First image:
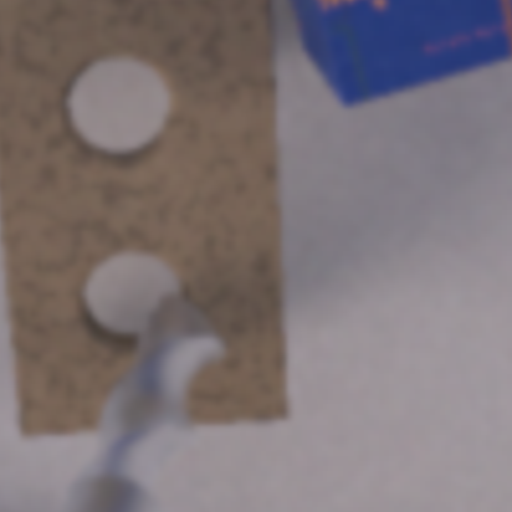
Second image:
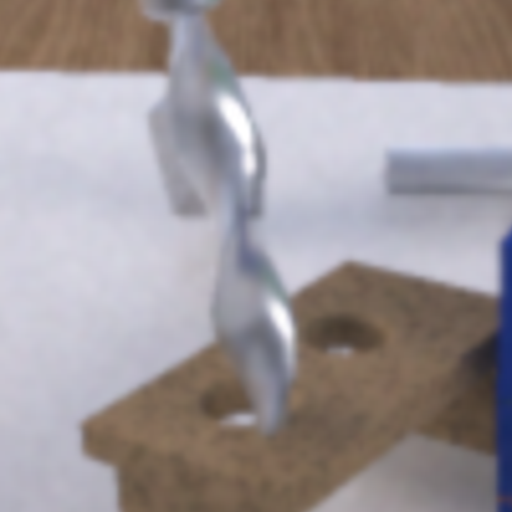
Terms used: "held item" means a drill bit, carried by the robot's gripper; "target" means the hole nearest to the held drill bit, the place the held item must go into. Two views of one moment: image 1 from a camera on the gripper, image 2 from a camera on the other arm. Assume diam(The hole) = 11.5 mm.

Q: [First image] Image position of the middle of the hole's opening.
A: (133, 302)
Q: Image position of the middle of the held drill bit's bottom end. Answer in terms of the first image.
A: (189, 326)
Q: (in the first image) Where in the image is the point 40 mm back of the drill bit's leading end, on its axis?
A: (135, 464)
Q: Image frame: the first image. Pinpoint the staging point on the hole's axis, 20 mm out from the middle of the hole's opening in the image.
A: (134, 355)
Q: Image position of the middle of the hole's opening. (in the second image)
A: (248, 399)
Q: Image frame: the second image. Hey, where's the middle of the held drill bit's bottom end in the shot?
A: (273, 417)
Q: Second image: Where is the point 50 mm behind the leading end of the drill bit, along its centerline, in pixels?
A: (189, 30)
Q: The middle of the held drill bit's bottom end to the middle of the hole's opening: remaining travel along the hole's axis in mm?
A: 1 mm
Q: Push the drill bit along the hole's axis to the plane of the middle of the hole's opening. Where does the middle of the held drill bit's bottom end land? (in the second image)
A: (273, 422)
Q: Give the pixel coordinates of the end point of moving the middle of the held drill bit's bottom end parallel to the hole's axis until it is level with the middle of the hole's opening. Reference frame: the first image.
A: (189, 325)
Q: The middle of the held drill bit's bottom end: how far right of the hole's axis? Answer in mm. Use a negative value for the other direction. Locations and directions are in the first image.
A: 6
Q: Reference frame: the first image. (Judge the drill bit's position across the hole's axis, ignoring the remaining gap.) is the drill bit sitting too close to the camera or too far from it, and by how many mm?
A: too far from the camera, 3 mm
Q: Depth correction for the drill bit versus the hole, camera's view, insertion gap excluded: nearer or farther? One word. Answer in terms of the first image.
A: nearer
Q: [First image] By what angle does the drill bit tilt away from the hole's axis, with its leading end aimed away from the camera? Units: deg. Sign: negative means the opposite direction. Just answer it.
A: -1.3
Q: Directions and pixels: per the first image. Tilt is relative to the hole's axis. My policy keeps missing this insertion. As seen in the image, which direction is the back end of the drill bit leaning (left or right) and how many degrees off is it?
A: Left, 9.6 degrees
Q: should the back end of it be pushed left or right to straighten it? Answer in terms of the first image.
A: right
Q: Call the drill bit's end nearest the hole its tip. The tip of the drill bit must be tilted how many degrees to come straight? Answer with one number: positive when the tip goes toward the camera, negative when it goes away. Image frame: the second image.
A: -4.9°
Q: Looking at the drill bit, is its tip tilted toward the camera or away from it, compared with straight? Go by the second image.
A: toward
